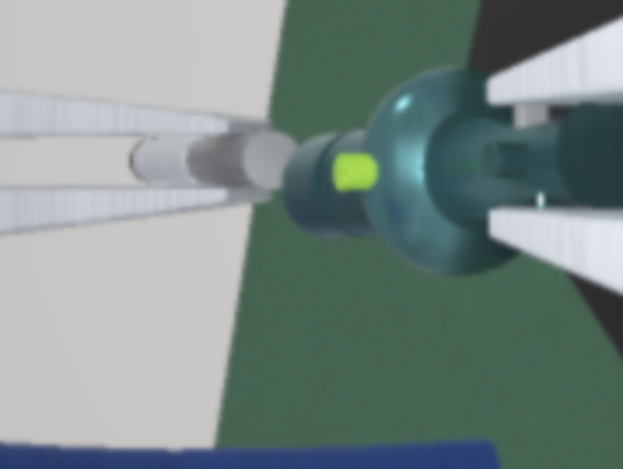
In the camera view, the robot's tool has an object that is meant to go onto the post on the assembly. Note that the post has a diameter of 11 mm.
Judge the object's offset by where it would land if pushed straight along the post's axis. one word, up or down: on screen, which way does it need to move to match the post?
up

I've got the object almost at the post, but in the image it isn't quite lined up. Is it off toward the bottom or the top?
bottom

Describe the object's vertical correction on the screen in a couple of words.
Move it up

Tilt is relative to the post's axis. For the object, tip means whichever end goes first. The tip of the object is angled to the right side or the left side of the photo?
It is angled to the left side.

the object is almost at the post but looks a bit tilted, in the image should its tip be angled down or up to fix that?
its tip should be angled up.

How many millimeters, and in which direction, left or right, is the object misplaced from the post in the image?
2 mm, right

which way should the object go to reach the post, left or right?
left
